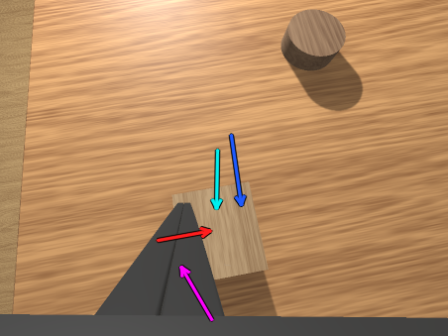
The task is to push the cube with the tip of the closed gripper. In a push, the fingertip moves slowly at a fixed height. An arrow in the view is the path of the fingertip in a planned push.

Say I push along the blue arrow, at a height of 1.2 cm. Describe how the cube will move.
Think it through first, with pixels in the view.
The push goes from [231, 135] to [241, 204].
In the view, it goes mostly down.
The center of mass is at [216, 229].
The push's line passes right of the center of mass.
Pushing down, right of the center of mass, turns it clockwise.
Answer: It slides, and turns clockwise by about 45° (seen from above).
